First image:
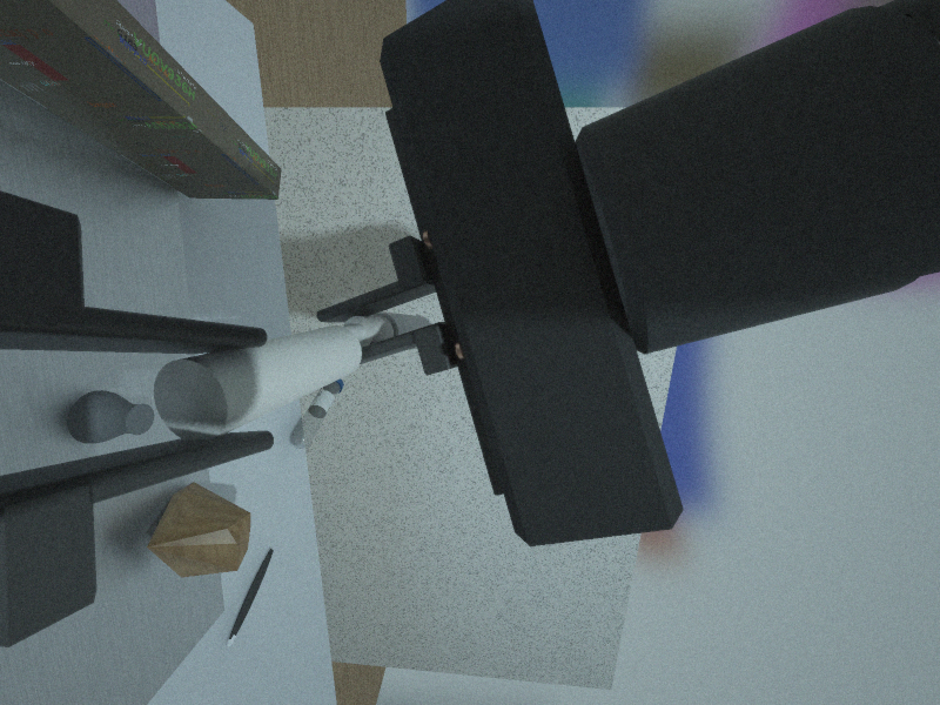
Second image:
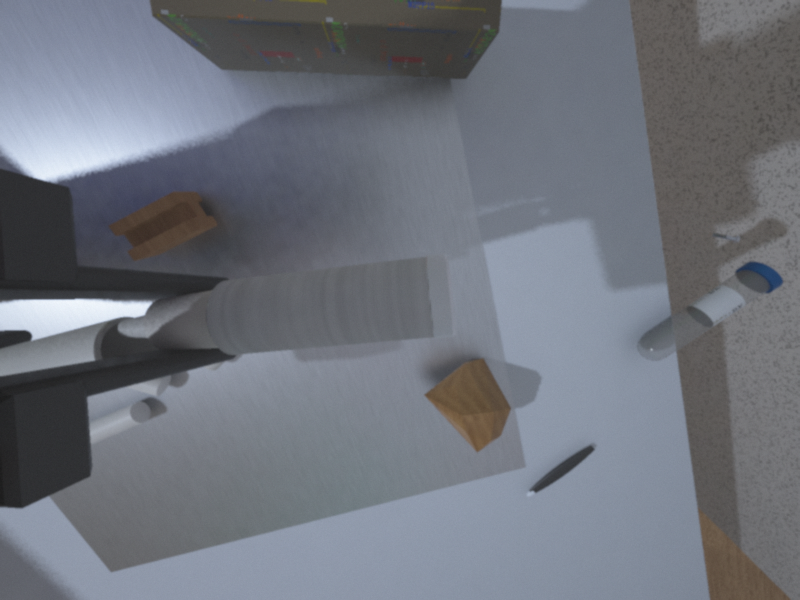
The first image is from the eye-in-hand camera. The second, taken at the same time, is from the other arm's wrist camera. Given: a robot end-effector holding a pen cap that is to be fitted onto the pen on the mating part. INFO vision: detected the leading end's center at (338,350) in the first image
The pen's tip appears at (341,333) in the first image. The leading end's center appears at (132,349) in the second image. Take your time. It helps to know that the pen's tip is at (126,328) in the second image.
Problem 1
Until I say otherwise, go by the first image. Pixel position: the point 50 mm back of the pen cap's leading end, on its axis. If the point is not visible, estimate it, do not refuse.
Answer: (206,396)

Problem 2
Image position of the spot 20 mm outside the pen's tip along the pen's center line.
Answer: (303,333)

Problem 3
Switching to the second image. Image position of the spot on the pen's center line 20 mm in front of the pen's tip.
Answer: (54,335)

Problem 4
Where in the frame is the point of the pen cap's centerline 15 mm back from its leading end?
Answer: (83,361)

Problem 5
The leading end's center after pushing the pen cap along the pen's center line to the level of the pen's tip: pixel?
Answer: (136,349)

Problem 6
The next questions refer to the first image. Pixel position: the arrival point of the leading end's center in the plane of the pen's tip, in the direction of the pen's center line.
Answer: (340,350)

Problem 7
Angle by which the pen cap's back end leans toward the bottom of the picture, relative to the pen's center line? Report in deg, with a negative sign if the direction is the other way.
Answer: 8

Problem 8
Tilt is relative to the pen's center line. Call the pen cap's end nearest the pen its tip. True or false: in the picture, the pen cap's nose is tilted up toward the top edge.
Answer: True

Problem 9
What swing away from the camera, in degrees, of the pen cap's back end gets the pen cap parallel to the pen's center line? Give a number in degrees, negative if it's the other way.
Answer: -1

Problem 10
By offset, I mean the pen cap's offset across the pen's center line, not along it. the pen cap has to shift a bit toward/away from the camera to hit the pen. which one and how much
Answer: toward, 1 mm

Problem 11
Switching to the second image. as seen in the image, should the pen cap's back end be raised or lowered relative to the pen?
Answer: it should be raised.

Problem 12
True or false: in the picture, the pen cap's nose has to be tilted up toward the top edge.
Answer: False
